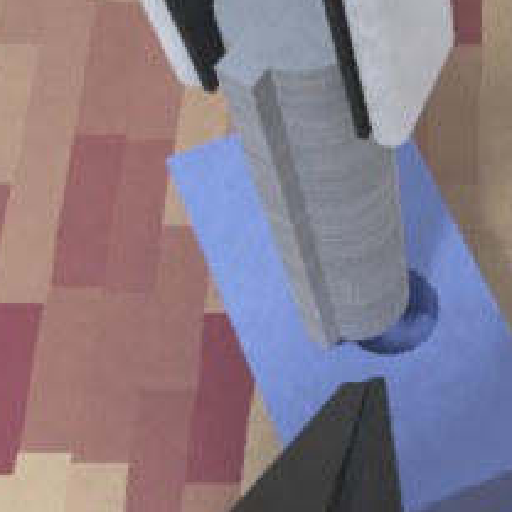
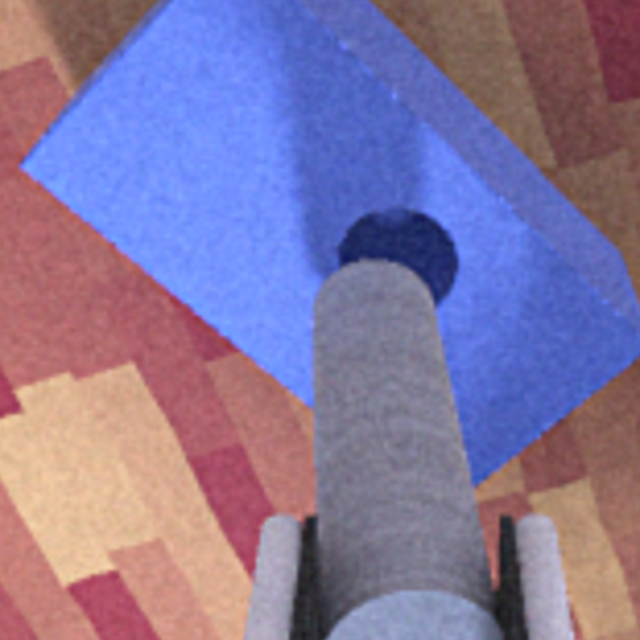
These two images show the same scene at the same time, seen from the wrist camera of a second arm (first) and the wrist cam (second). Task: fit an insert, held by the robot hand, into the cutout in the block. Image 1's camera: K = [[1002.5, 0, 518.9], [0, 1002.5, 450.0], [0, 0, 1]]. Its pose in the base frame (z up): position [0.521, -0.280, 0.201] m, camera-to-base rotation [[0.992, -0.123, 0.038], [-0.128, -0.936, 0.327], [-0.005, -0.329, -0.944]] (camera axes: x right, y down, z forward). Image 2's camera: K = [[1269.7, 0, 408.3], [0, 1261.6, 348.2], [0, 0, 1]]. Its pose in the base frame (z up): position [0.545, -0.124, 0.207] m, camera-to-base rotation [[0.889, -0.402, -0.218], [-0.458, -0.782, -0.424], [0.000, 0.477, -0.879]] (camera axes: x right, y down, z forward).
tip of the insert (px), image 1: [357, 292]
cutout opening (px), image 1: [389, 309]
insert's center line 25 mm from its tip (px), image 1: [342, 219]
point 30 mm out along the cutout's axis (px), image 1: [365, 220]
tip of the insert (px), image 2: [373, 315]
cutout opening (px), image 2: [397, 265]
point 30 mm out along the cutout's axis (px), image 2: [395, 364]
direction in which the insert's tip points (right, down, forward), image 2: [-0.08, -0.49, 0.87]
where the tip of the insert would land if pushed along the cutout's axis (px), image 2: [374, 285]
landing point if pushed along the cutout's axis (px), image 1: [366, 318]
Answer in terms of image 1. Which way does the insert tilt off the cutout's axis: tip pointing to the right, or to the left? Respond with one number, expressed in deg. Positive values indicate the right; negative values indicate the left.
-3
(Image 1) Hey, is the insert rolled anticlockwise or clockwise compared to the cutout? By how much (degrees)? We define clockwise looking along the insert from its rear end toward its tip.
anticlockwise, 34°
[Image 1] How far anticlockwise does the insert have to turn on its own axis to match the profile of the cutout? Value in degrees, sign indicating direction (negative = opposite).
-34
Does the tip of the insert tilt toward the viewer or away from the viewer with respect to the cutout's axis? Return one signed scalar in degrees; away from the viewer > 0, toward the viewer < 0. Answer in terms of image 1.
3
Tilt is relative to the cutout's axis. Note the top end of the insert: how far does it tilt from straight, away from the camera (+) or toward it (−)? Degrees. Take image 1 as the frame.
-3°
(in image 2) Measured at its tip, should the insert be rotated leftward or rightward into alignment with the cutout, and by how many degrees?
Rightward, 5°
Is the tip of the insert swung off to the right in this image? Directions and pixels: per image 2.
No.
